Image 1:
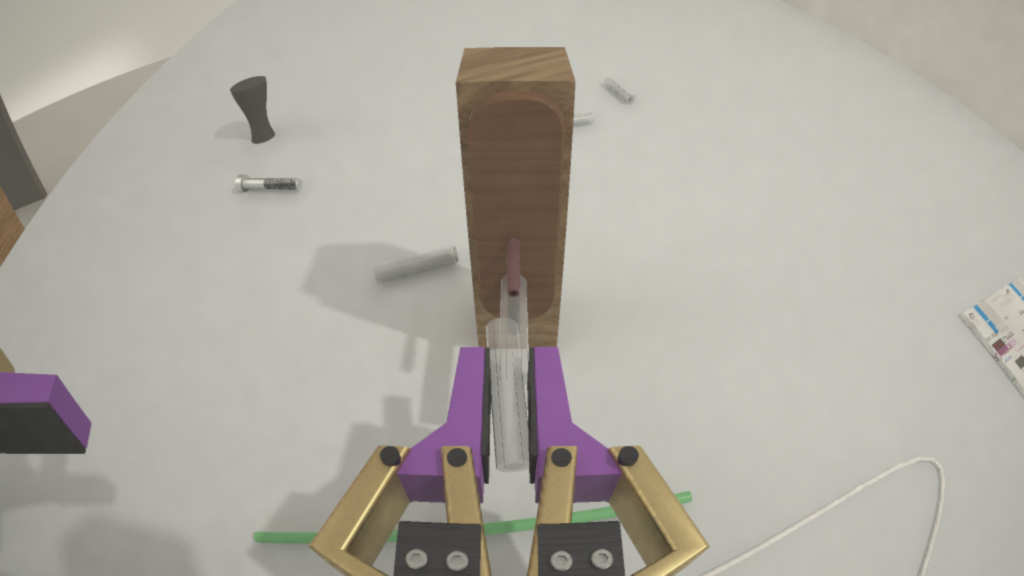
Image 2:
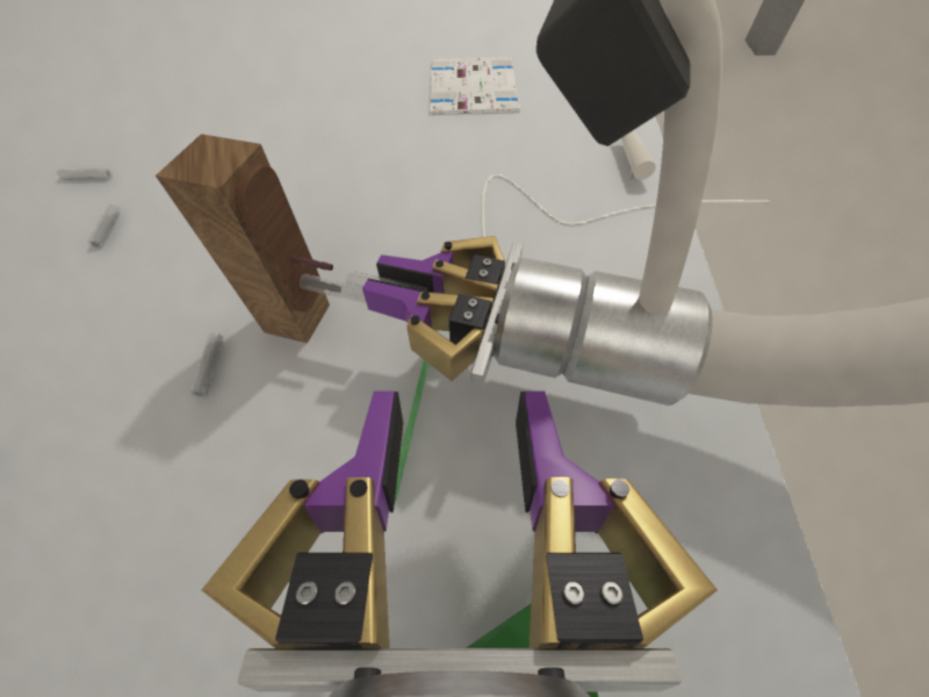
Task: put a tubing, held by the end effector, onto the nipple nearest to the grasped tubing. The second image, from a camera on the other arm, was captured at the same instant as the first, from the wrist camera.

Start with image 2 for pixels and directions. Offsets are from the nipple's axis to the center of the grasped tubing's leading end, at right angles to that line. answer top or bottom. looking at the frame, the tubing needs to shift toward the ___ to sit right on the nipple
top
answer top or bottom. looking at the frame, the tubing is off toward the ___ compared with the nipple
bottom
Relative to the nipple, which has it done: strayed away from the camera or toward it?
toward
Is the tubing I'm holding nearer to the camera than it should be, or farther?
It's nearer than it should be.
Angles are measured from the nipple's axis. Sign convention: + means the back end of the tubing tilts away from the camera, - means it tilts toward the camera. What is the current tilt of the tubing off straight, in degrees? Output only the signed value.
+8
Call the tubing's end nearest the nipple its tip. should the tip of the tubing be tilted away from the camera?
yes
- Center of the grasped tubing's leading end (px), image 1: [501, 326]
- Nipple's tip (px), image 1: [513, 293]
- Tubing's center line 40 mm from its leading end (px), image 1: [513, 457]
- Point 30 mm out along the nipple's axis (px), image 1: [514, 374]
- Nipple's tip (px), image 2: [331, 267]
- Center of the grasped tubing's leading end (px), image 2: [349, 278]
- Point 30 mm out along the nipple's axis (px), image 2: [383, 278]
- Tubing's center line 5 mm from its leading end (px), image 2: [358, 280]
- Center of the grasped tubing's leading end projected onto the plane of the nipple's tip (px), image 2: [329, 274]
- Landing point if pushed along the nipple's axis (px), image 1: [502, 297]
